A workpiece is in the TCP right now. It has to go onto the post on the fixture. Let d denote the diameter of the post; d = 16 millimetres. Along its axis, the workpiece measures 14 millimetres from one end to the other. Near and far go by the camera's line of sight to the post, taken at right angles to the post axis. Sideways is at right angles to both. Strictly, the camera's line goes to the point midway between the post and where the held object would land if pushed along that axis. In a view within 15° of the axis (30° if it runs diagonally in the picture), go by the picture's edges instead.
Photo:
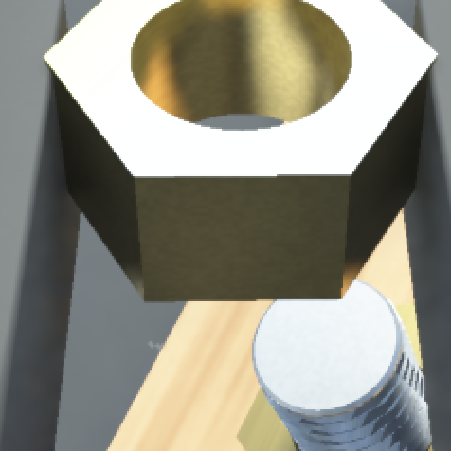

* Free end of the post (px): (324, 341)
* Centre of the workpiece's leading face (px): (242, 183)
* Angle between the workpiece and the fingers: 90°
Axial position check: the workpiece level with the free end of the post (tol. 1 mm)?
No
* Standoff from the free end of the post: 30.7 mm
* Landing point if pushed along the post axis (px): (327, 343)
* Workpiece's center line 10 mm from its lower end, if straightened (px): (205, 114)
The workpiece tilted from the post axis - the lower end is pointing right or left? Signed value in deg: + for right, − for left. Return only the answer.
-19
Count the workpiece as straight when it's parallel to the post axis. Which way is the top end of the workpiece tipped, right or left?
It's tipped right.
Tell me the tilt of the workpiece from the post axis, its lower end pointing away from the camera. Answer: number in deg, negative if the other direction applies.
-5
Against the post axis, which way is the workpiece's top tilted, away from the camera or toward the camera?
Away
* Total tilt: 20°
